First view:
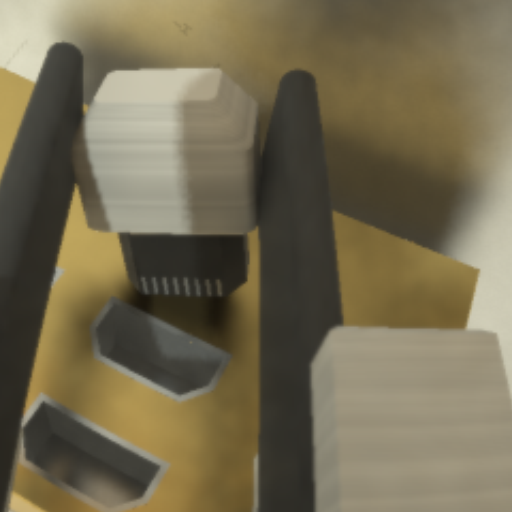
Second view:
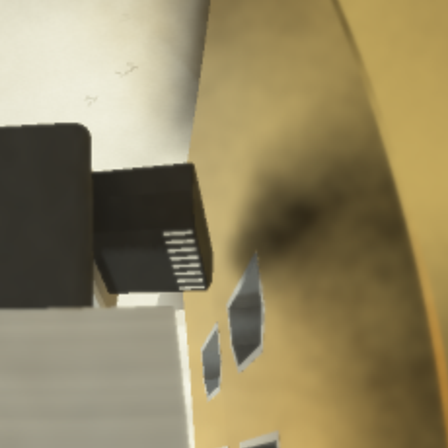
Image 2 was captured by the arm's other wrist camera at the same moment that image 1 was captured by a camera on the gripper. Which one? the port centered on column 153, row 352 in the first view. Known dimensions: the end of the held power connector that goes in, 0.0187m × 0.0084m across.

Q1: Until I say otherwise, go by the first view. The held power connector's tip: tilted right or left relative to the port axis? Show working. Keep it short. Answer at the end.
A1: Tip at (187, 277)
30 mm back along its center line: (162, 110)
If it were straight, that would be at (206, 143)
The difference has a component of 47.8 px left
At about 7.99 px/mm, that's 47.8 / 7.99 = 6.0 mm
Its rear end leans asin(6.0 / 30) = 12° that way, so its tip points right
So: Right

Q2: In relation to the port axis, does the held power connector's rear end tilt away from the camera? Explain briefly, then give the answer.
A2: If it were straight, the held power connector would be seen about 33° from end-on
It's seen about 46° from end-on
Its rear end leans 46 - 33 = 13° away from the camera, so its tip points towards the camera
So: Yes

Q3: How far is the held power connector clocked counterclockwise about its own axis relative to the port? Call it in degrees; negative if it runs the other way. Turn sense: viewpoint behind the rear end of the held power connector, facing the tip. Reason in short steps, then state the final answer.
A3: Across its tip, its midline runs from (129, 275) to (247, 278)
Matched to the port, that would run from (136, 262) to (242, 292)
So it's rolled about 19° counterclockwise
So: 19

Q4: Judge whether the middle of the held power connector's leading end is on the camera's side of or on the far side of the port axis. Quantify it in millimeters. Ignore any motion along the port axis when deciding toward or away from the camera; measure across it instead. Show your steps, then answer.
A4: The first view: tip at (187, 277), port at (153, 352)
The second view: tip at (203, 235), port at (245, 321)
Let g be the gap along the axis, d the offset away from the first view's camera, and s the offset to the right in the first view
s ≈ 3.8 mm
In the first view it looks 12.1 mm out along the axis: 0.44 g + 0.9 d - 0.04 s = 12.1
In the second view it looks 4.5 mm out along the axis: 0.98 g + 0.13 d - 0.17 s = 4.5
Solving: g = 3.7 mm, d = 11.8 mm
So: Far side, 11.8 mm
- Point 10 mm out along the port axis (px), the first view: (156, 321)
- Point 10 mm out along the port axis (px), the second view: (165, 328)
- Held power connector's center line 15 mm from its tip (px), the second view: (96, 242)
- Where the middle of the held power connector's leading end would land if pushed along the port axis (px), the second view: (231, 233)
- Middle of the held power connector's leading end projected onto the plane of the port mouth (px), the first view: (185, 290)

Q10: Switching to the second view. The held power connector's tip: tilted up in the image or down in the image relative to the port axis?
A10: Down

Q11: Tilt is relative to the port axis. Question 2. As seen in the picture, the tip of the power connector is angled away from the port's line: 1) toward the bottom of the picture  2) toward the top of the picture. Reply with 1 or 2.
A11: 1
